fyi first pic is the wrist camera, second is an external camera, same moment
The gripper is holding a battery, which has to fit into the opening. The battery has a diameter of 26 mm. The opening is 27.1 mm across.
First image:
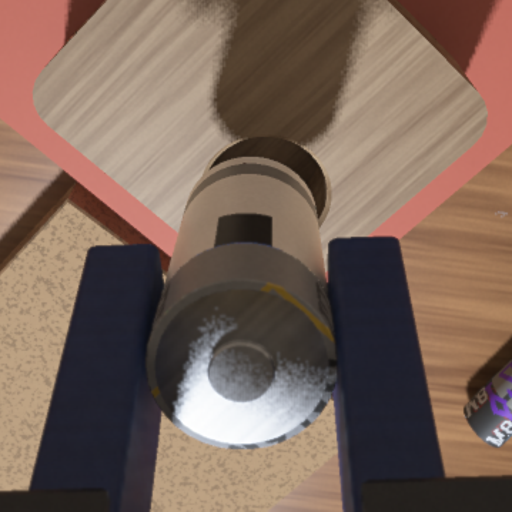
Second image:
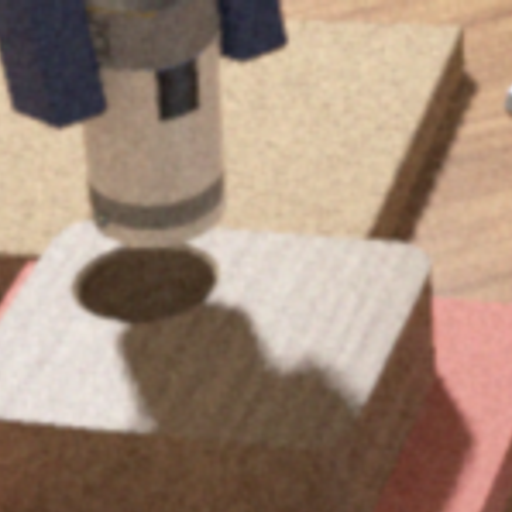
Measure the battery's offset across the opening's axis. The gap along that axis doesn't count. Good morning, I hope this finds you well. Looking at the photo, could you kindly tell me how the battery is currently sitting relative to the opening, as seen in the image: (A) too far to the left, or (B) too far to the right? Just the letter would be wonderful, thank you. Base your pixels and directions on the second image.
B

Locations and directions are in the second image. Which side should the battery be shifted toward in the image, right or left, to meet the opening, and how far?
Left, 4.0 mm

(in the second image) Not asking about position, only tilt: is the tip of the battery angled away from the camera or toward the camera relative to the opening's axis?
Away

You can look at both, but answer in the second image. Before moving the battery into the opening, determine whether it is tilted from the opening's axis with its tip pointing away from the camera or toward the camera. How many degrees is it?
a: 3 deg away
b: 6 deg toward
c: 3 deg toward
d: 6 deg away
d

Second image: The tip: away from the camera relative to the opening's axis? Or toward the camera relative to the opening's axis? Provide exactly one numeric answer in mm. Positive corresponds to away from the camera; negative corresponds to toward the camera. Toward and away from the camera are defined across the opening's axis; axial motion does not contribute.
-2.6
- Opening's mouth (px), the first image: x=265, y=195
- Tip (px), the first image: x=250, y=218
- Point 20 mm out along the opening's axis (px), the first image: x=264, y=243
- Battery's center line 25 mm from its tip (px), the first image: x=247, y=279
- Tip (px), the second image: x=157, y=207
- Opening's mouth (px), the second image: x=145, y=281
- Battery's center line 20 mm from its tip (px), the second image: x=151, y=117
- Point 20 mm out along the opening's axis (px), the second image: x=134, y=190
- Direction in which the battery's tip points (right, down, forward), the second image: [0.09, 0.68, 0.73]
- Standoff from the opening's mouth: 17.1 mm
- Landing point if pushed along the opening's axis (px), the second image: x=167, y=285
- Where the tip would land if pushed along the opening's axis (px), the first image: x=252, y=179

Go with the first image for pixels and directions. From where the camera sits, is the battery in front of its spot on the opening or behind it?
in front

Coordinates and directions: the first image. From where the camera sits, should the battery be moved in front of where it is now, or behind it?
behind
